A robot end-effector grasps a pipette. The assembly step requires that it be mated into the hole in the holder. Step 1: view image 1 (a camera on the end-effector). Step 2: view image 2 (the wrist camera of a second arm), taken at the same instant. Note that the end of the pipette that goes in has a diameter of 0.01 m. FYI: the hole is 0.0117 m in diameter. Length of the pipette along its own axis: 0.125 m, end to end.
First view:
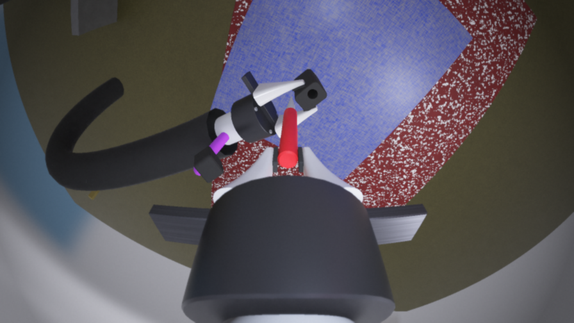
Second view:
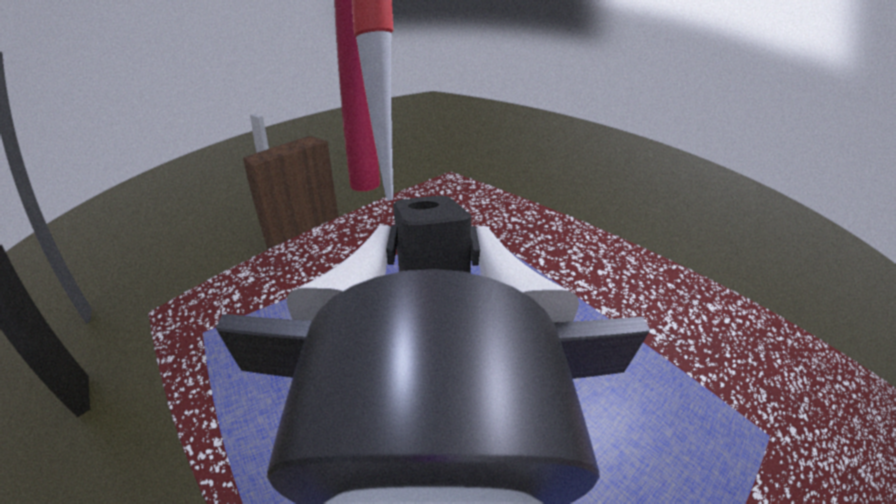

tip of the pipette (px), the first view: (291, 97)
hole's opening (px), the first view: (312, 94)
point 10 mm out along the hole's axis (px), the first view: (313, 96)
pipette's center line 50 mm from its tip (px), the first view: (290, 113)
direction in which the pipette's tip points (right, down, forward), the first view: [0.03, -0.54, 0.84]
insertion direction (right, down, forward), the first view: [0.01, -0.57, 0.82]
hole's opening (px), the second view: (423, 205)
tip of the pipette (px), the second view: (390, 199)
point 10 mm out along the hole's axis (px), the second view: (422, 178)
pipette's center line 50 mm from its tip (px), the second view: (373, 35)
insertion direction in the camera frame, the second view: [0.02, 0.92, 0.40]
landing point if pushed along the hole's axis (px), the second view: (392, 224)
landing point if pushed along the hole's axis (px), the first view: (291, 95)
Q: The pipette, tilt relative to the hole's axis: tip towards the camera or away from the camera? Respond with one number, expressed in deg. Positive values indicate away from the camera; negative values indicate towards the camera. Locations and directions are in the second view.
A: 0
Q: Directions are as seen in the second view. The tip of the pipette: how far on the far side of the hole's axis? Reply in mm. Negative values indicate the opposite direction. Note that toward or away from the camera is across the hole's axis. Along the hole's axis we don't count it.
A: -21
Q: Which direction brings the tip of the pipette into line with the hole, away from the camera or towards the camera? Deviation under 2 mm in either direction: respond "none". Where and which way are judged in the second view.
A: away
